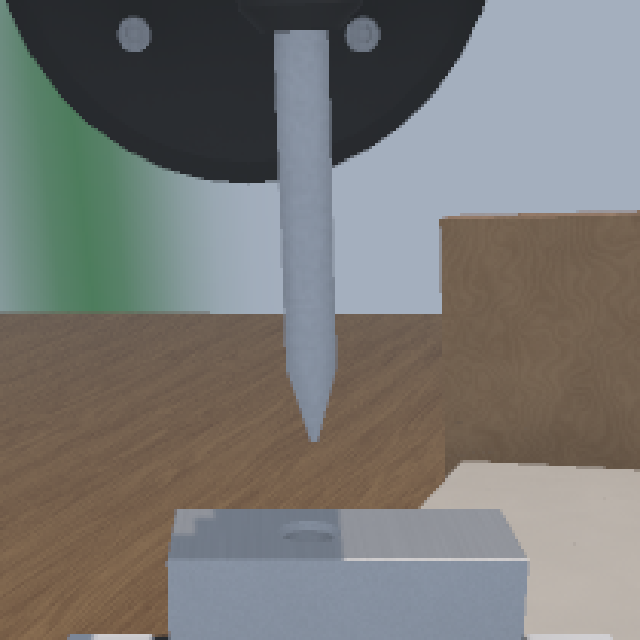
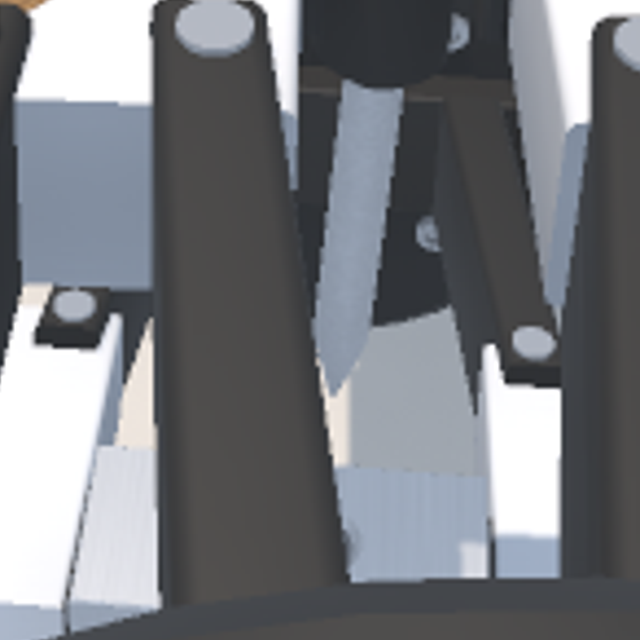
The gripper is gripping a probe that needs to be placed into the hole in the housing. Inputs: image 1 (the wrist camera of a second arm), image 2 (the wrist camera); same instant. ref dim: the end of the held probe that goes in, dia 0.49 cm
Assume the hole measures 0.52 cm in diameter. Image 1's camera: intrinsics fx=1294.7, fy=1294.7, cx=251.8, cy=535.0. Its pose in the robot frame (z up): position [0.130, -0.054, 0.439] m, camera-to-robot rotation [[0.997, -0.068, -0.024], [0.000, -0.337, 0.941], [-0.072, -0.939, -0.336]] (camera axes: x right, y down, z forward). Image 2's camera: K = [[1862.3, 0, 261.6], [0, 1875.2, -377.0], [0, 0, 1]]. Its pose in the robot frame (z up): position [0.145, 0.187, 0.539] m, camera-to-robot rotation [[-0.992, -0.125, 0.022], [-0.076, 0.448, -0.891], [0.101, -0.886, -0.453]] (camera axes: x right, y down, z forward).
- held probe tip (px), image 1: [314, 441]
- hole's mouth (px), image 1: [309, 531]
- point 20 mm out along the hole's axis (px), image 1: [312, 344]
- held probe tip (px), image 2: [332, 393]
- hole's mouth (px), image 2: [323, 540]
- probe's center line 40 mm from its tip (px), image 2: [379, 37]
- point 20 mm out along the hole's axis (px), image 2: [334, 379]
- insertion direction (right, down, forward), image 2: [-0.03, 0.89, 0.45]
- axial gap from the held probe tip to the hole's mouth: 11.6 mm
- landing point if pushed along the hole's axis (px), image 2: [326, 483]
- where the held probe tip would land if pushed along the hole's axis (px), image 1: [312, 551]
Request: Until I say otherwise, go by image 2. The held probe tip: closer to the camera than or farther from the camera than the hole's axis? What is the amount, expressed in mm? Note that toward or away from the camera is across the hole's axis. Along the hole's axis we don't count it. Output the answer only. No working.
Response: farther, 5.9 mm
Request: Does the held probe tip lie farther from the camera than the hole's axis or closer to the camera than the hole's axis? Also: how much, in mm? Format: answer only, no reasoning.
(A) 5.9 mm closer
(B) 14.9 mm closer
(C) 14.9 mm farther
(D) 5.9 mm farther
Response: D
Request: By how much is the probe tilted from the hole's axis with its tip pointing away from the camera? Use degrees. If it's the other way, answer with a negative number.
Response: 0
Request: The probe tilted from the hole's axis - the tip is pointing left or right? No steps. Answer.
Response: left
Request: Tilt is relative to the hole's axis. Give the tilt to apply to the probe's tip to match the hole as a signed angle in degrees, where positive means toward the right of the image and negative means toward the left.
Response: +3°
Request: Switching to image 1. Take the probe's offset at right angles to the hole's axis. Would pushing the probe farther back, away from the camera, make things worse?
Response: No
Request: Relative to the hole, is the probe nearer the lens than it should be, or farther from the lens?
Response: Nearer
